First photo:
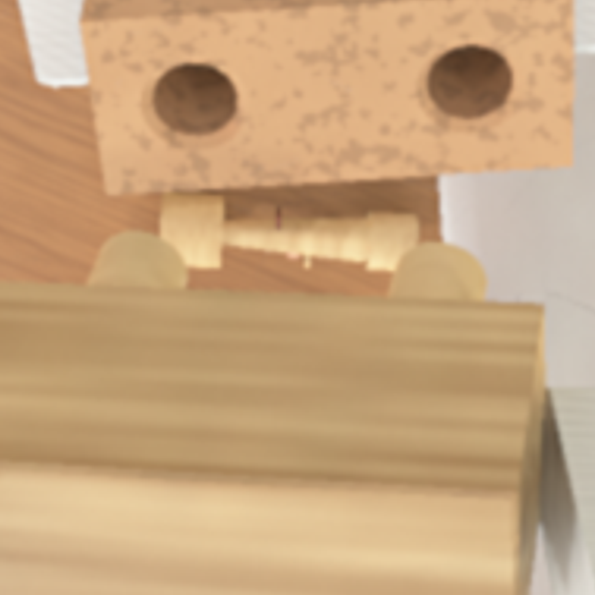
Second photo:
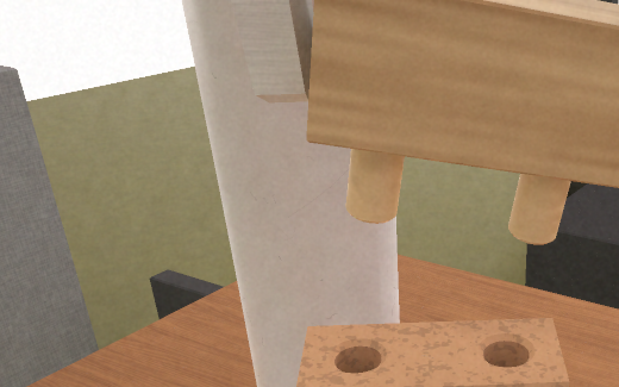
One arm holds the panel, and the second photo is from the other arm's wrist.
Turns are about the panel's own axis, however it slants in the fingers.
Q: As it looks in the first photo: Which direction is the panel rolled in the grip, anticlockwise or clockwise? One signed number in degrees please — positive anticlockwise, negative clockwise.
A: 6
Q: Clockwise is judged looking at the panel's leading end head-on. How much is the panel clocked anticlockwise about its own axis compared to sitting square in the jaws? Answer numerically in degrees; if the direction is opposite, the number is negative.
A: -6
